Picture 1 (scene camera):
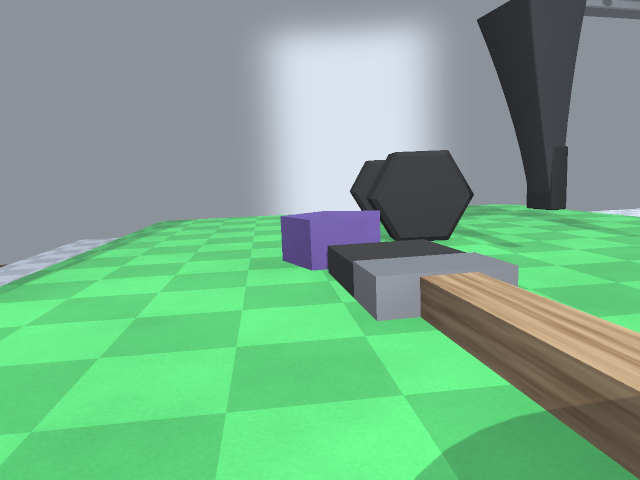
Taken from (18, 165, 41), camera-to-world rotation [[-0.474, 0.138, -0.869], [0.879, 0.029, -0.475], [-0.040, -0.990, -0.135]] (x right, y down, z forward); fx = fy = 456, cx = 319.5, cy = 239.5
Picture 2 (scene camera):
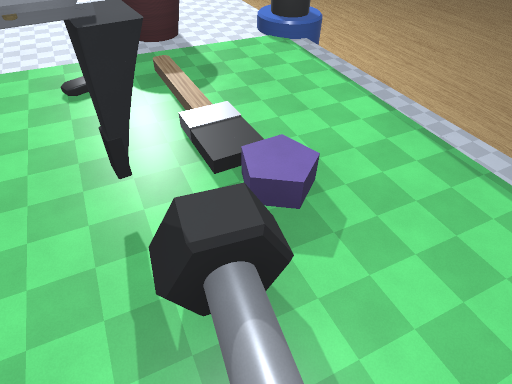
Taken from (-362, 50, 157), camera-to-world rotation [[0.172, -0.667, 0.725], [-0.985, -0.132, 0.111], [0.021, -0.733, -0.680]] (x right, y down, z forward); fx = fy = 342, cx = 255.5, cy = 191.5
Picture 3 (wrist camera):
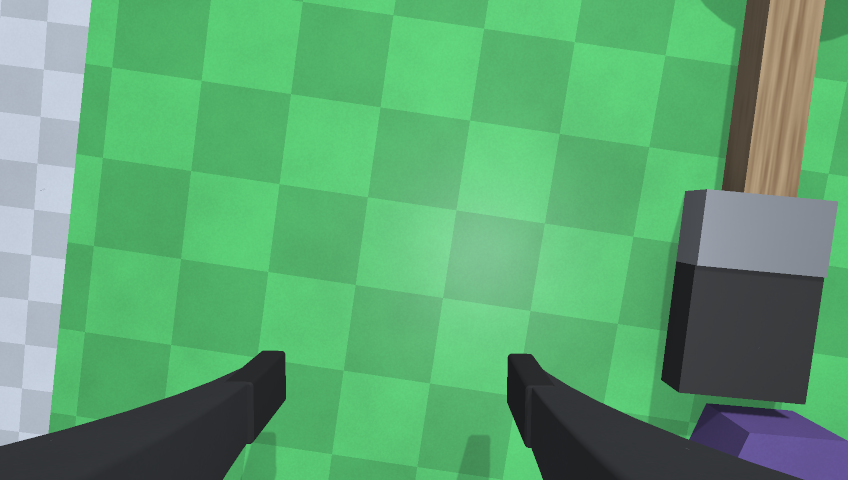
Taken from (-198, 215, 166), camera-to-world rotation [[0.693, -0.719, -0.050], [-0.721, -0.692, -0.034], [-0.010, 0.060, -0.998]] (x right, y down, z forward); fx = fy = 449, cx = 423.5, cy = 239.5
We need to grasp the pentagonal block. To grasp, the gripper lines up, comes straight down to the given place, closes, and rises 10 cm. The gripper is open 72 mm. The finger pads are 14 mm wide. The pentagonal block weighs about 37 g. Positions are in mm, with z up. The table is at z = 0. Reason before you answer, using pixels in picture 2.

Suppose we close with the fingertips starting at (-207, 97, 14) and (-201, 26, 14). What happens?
Open fingertips: (219, 184) and (334, 192)
Their height above the table: 14 mm
Way in: clear.
The fingers overlap it by 9 mm from their tips.
Width at the pads: 38 mm
Once gripped, the pads press on it about 20° from head-on.
Weight: about 37 g
Center of mass: (278, 171), 19 mm horizontally from the middle of where it's gripped
The pads can hold that.
Answer: It's held firmly, and lifts cleanly.
